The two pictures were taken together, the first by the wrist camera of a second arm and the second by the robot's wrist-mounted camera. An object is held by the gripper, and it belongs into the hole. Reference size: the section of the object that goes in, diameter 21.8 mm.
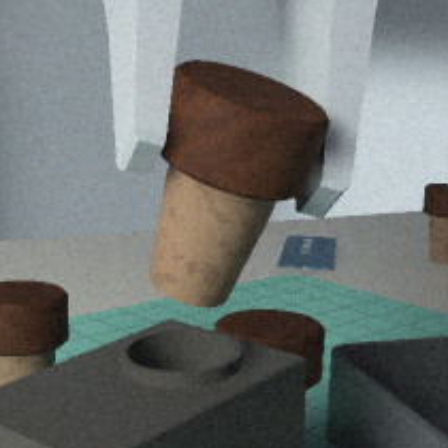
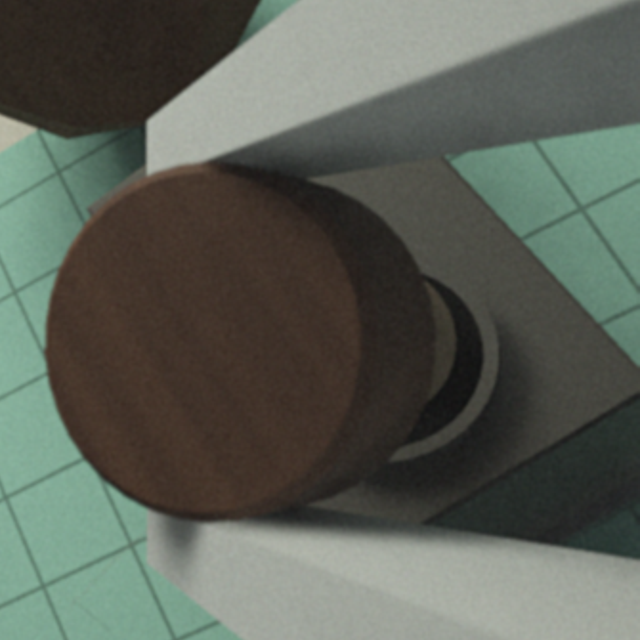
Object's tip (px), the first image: [188, 285]
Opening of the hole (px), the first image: [181, 349]
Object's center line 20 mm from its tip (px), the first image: [218, 198]
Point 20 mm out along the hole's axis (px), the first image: [177, 257]
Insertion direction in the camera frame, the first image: [0.01, 0.93, 0.37]
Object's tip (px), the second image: [373, 342]
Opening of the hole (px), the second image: [377, 356]
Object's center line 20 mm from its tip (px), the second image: [297, 342]
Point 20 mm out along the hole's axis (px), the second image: [351, 303]
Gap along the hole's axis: 13 mm
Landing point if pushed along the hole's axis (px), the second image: [389, 375]
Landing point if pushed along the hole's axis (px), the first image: [190, 345]

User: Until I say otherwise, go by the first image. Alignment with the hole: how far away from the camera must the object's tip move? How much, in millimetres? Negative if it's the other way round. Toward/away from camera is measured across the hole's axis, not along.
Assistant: -2

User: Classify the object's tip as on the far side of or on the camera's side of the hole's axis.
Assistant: Far side

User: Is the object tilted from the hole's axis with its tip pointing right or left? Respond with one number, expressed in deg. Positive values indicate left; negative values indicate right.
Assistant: 18

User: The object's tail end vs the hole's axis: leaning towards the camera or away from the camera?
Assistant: Towards

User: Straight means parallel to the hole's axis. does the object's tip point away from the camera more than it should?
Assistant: yes

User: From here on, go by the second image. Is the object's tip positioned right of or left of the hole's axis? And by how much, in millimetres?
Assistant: 0 mm
